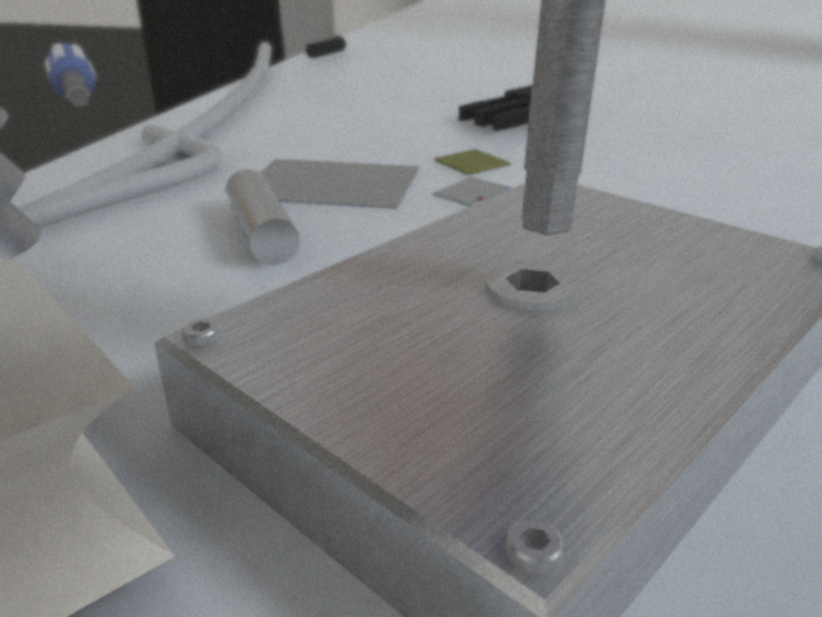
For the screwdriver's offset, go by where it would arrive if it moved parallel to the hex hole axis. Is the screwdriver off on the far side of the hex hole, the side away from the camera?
Yes
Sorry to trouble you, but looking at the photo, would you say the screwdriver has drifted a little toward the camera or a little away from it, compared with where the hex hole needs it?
away
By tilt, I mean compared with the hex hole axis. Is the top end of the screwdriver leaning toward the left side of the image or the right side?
Right side
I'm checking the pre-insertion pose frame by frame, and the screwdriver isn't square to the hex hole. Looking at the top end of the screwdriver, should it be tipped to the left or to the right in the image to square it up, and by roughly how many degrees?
To the left, about 2°
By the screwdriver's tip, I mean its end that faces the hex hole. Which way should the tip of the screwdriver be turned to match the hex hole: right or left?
Right
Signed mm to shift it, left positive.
1.4 mm
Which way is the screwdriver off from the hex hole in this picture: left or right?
right
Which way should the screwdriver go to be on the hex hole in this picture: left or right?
left
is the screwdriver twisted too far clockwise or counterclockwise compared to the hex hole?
clockwise
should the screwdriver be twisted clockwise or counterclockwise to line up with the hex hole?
counterclockwise
